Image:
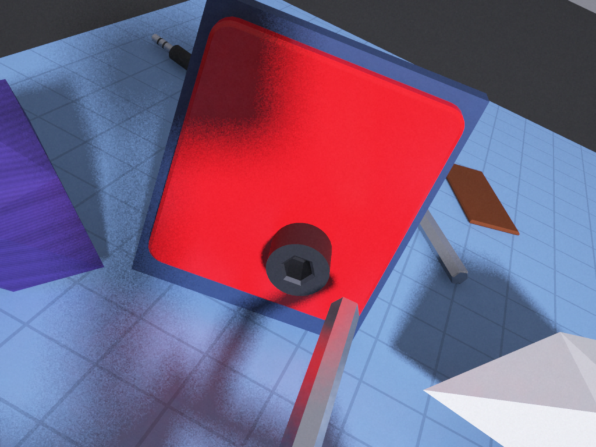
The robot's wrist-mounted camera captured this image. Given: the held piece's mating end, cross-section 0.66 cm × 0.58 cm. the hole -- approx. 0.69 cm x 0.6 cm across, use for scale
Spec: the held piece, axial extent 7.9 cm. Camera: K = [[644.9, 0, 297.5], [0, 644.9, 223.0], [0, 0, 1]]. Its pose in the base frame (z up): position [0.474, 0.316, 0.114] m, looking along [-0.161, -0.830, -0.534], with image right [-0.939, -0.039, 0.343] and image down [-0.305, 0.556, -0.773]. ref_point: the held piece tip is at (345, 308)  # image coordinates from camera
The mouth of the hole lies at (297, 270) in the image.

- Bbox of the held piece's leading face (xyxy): [331, 296, 359, 320]
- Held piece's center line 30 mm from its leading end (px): (313, 408)
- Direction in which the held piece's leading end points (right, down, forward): [0.25, -0.47, 0.85]
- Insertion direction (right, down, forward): [0.10, -0.53, 0.84]
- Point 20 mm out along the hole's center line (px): (287, 329)
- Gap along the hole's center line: 9.7 mm
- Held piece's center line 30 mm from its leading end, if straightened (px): (338, 418)
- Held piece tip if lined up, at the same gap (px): (292, 297)
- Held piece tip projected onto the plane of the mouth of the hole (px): (347, 281)

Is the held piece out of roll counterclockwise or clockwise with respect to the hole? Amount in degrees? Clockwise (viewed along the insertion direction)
Counterclockwise, 1°

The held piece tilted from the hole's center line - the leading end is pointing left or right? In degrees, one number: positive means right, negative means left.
+9

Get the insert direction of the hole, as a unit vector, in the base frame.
[-0.07, -1.00, 0.00]

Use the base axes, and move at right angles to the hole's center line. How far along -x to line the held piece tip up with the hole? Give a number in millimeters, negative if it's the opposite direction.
-11.4

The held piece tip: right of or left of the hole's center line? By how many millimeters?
Right, 11.5 mm

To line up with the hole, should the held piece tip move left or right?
Left

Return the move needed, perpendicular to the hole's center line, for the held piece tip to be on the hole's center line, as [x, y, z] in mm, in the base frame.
[11.4, -0.8, -2.0]

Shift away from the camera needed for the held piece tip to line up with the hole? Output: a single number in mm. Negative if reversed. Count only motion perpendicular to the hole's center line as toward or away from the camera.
-1.2

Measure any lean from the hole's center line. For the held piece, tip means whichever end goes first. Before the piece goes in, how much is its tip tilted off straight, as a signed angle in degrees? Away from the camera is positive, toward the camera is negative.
+3°

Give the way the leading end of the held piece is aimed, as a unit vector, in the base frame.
[-0.23, -0.97, 0.00]
